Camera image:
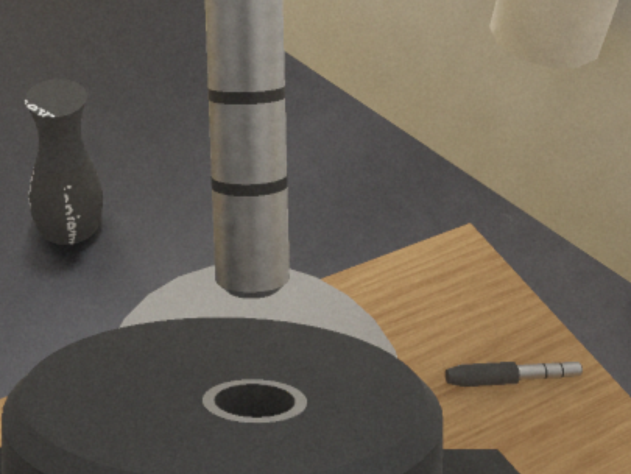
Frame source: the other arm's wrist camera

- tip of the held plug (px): (252, 288)
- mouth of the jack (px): (254, 400)
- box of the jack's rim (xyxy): [214, 384, 295, 418]
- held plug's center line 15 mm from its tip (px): (247, 116)
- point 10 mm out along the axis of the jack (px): (255, 285)
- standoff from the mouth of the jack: 9.7 mm
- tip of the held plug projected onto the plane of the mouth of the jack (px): (251, 399)
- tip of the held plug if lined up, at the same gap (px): (255, 289)
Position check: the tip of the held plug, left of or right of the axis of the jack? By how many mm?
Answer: 0.3 mm left
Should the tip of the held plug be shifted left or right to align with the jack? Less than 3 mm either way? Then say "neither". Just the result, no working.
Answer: neither
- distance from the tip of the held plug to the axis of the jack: 0.3 mm
